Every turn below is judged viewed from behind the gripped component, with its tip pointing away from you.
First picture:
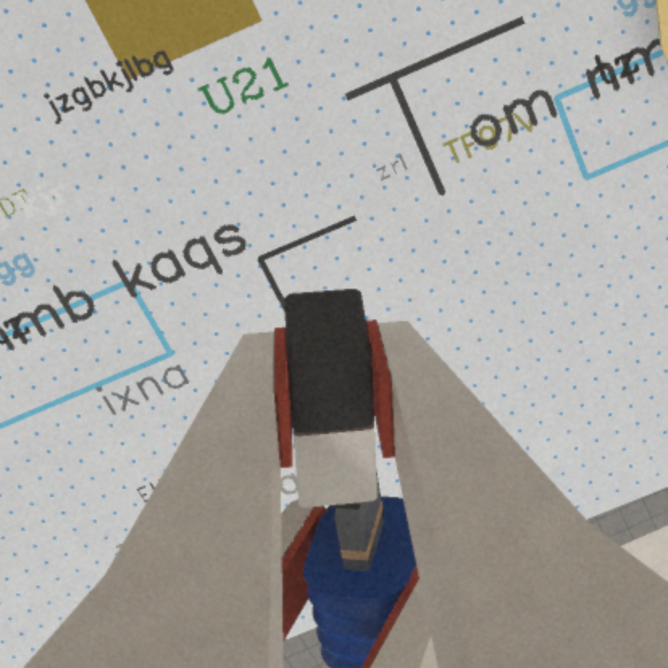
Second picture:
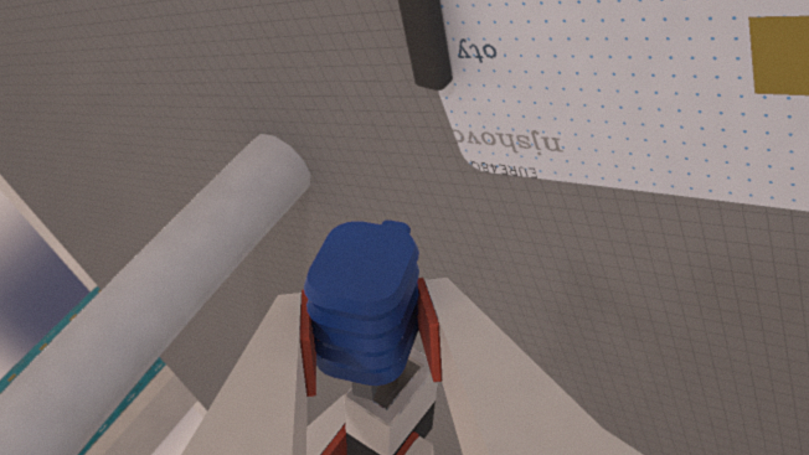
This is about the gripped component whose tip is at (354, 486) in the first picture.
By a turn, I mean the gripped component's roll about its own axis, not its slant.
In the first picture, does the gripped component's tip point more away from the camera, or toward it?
toward
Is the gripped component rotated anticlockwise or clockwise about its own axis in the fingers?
clockwise
